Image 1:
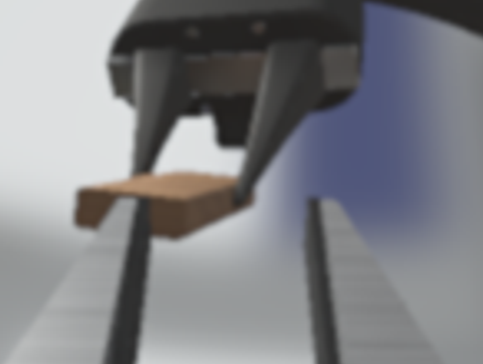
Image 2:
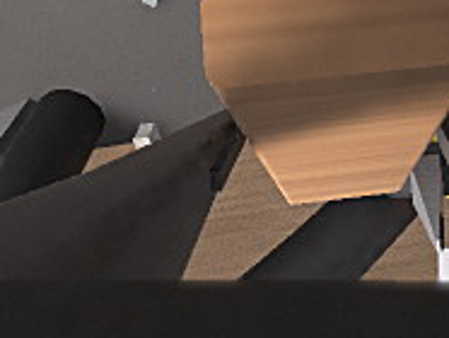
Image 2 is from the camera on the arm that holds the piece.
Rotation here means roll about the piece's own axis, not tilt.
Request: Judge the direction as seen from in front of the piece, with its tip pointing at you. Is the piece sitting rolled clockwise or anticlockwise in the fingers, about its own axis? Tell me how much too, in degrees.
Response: 8° clockwise
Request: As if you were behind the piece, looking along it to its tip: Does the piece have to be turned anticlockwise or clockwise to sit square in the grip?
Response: Clockwise
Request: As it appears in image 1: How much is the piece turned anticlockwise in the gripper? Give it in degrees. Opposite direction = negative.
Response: -8
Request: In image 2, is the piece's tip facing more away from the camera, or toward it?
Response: Away
